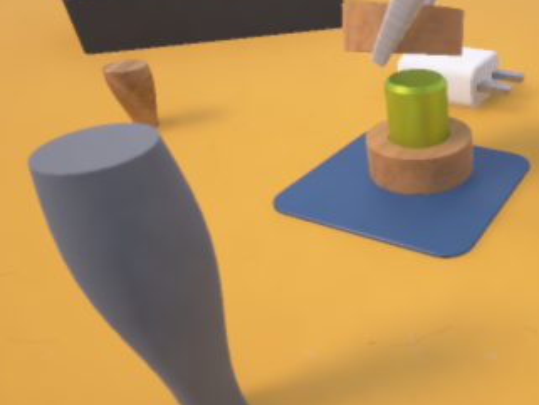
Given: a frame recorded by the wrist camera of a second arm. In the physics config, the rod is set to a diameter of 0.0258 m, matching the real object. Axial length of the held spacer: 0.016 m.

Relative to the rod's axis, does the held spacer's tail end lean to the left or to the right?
Right

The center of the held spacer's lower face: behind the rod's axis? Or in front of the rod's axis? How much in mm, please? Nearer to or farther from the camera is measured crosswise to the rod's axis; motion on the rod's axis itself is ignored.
In front, 1.6 mm

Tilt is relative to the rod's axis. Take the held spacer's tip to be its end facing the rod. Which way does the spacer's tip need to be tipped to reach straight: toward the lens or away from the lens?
Away from the lens, by 16°.
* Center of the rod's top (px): [415, 77]
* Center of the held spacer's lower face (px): [403, 53]
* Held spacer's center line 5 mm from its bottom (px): [403, 39]
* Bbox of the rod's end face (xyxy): [388, 68, 442, 87]
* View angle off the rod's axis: 71°
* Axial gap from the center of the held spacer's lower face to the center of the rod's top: 10.3 mm
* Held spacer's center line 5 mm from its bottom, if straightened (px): [402, 40]
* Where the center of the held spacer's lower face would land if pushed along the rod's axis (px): [405, 79]
